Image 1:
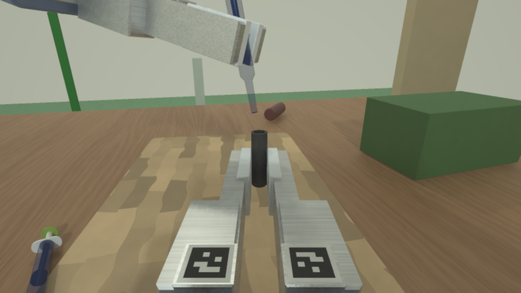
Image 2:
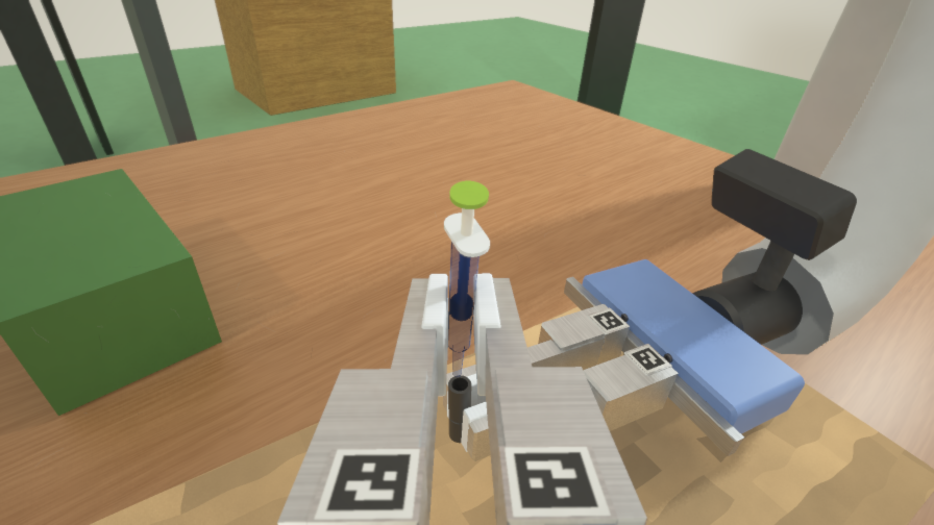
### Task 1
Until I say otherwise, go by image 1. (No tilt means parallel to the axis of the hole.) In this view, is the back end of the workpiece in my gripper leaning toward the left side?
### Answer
Yes
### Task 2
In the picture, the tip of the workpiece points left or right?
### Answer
right
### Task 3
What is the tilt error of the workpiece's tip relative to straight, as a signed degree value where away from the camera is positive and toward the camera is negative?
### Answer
-3°
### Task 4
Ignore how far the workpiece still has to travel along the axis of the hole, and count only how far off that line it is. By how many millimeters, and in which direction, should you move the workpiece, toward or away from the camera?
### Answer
2.9 mm toward the camera
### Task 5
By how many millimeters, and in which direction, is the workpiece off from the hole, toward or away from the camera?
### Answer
2.9 mm away from the camera
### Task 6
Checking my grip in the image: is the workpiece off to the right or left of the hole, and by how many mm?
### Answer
Left, 3.0 mm
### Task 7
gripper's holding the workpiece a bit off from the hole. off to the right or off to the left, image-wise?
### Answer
to the left
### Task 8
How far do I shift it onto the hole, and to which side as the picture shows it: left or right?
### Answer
3.0 mm to the right
